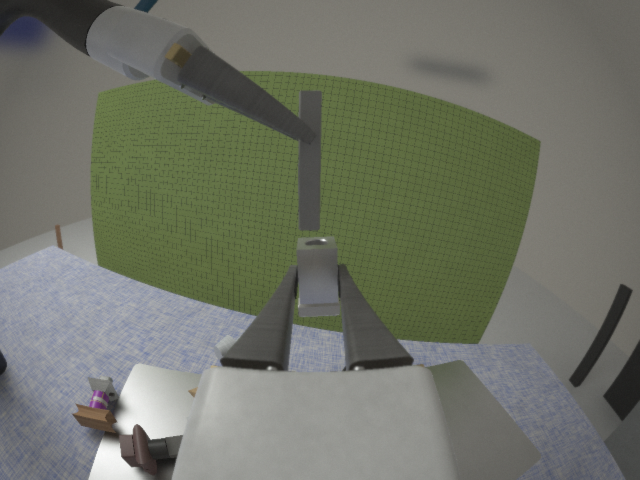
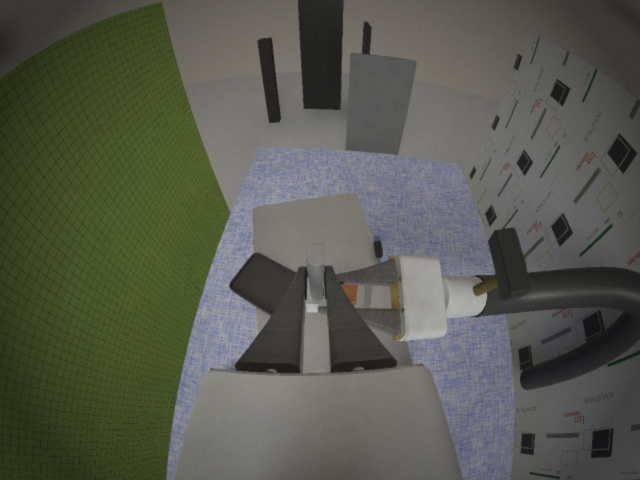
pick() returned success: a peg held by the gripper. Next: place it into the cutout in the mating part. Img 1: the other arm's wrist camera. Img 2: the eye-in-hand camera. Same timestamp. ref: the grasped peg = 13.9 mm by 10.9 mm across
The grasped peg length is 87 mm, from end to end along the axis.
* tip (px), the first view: (309, 228)
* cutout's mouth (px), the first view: (316, 242)
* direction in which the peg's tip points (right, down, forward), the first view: [-0.01, 0.95, 0.31]
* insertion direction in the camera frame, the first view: [0.03, 0.95, 0.30]
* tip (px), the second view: (318, 292)
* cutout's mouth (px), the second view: (318, 290)
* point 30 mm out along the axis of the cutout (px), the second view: (317, 282)
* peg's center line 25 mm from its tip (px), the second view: (317, 285)
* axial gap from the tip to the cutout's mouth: 9 mm
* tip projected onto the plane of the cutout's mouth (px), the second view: (318, 295)
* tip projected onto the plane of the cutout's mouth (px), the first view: (309, 242)
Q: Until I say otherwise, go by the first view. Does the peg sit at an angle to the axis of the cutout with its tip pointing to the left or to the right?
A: left
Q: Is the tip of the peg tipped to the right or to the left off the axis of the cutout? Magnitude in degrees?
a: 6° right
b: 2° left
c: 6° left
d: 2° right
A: b
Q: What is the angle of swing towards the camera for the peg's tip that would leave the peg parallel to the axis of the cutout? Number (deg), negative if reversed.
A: 1
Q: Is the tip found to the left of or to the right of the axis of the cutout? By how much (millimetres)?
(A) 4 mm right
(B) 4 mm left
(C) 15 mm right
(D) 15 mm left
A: B
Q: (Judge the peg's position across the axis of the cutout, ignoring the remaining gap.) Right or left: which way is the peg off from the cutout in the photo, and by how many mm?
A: Left, 4 mm
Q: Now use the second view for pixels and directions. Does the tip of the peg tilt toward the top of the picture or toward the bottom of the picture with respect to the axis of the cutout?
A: down
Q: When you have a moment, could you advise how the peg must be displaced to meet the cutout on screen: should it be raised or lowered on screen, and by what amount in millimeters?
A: Raised, 4 mm
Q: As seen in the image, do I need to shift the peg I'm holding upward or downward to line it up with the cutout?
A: upward
